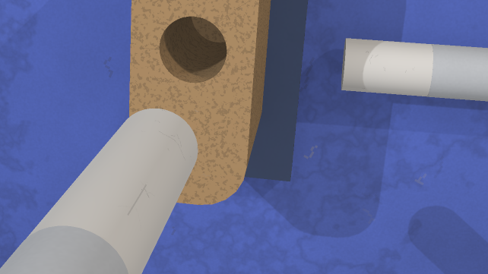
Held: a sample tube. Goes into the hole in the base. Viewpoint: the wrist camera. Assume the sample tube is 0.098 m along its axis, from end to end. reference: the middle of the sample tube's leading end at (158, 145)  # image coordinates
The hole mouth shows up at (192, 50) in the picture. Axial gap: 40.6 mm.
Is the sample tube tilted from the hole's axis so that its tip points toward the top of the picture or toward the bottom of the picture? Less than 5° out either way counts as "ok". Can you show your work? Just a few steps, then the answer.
Tip at (158, 145)
30 mm back along its center line: (113, 215)
If it were straight, that would be at (116, 215)
The difference has a component of 0.1 px toward the bottom of the picture
At about 6.12 px/mm, that's 0.1 / 6.12 = 0.0 mm
Its tail end leans asin(0.0 / 30) = 0° that way
=> ok
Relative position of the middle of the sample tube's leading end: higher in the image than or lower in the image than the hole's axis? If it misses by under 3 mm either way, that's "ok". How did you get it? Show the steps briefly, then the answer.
Tip at (158, 145), hole at (192, 50)
Gap along the axis ≈ 40.6 mm
Pushed straight in, it lands at (194, 86)
Its miss has a component of 36.4 px toward the bottom of the picture
Scale that way ≈ 4.14 px/mm
Offset = 36.4 / 4.14 = 8.8 mm
=> lower
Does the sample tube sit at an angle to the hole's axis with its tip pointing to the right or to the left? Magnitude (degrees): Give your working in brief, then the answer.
Tip at (158, 145)
30 mm back along its center line: (113, 215)
If it were straight, that would be at (116, 215)
The difference has a component of 2.8 px to the left
At about 6.6 px/mm, that's 2.8 / 6.6 = 0.4 mm
Its tail end leans asin(0.4 / 30) = 1° that way, so its tip points to the right
=> 1° right
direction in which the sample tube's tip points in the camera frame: [0.10, -0.32, 0.94]
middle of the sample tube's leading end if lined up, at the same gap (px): (155, 100)
